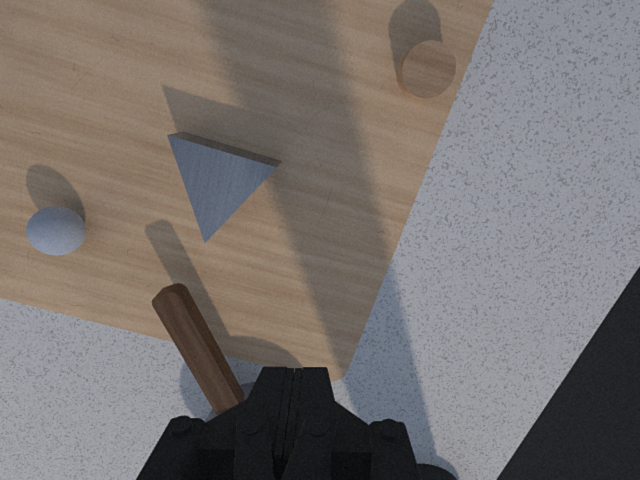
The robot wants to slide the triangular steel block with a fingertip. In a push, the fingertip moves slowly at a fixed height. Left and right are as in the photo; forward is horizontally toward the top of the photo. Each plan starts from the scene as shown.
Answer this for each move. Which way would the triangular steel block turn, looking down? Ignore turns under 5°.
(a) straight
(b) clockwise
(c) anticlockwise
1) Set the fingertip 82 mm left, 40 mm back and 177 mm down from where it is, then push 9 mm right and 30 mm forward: a
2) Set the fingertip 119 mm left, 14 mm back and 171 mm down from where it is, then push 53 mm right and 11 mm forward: c
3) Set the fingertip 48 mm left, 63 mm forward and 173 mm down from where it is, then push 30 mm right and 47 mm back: b
